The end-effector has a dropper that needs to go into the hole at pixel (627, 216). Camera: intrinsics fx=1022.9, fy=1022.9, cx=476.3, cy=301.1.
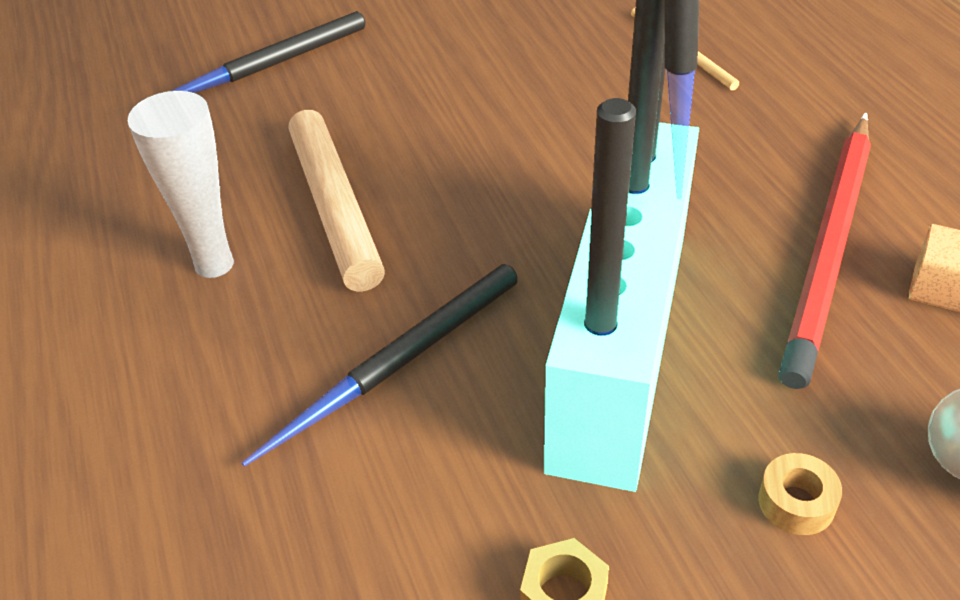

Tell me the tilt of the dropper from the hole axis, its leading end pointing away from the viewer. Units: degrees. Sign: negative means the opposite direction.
-3.6
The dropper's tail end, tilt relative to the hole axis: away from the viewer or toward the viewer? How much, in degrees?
3.6 degrees away
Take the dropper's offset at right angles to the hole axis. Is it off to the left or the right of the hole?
right
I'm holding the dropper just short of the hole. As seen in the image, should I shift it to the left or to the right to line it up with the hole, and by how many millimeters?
To the left, 13.3 mm
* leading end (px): x=679, y=198
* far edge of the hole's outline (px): x=628, y=206
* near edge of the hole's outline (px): x=625, y=226
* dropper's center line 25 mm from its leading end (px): x=680, y=117
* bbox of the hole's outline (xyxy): [611, 206, 642, 226]
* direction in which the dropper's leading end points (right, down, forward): [0.12, 0.75, 0.65]
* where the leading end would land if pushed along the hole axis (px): x=676, y=217
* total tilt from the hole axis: 6.6 degrees
